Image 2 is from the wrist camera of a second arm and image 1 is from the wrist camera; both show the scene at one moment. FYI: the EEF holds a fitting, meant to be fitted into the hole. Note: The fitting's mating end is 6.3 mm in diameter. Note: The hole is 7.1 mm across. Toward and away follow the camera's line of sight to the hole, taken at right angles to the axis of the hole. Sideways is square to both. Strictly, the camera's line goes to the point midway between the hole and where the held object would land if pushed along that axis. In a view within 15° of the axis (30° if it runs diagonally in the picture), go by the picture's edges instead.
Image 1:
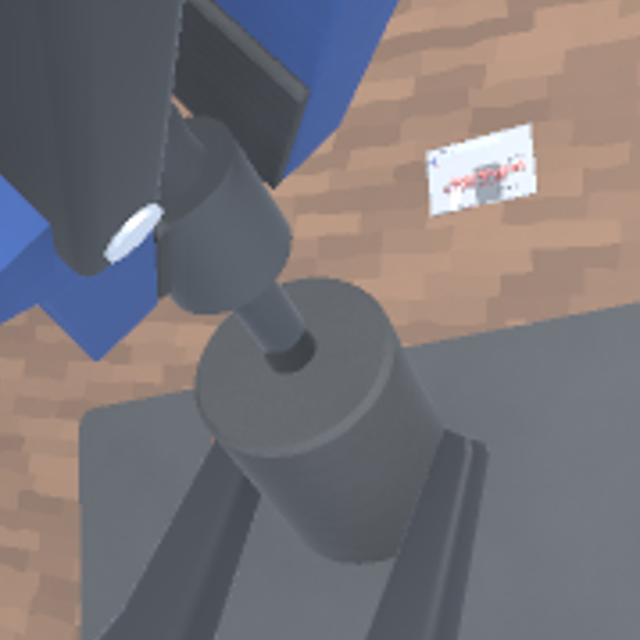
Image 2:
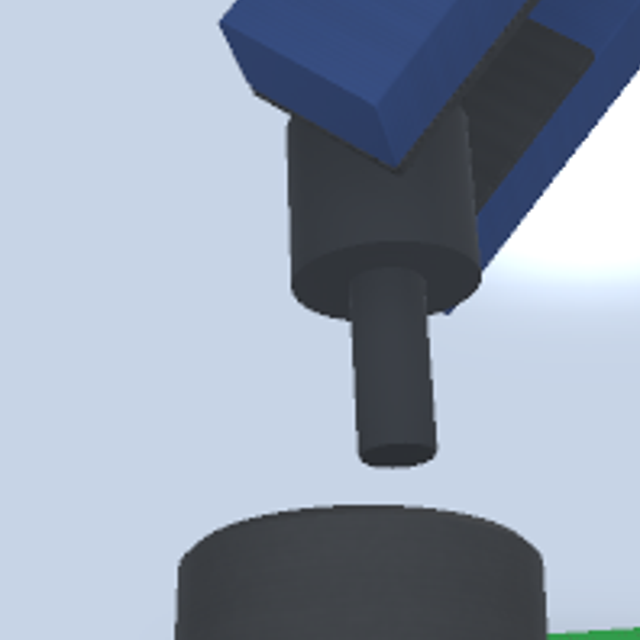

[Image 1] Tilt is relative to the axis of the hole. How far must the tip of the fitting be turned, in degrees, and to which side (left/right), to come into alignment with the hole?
2 degrees, left

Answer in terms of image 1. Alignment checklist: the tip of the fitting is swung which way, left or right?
right

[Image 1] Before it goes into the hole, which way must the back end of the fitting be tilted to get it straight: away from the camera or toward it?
The back end must be tilted 2° toward the camera.

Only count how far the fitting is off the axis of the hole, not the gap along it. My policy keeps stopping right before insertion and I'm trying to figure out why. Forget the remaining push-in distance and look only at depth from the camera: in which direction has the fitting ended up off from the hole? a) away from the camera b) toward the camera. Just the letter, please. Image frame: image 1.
b

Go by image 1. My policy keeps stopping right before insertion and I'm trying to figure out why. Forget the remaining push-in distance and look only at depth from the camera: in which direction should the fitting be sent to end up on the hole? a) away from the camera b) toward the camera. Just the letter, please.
a

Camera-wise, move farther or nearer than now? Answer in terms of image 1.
Farther
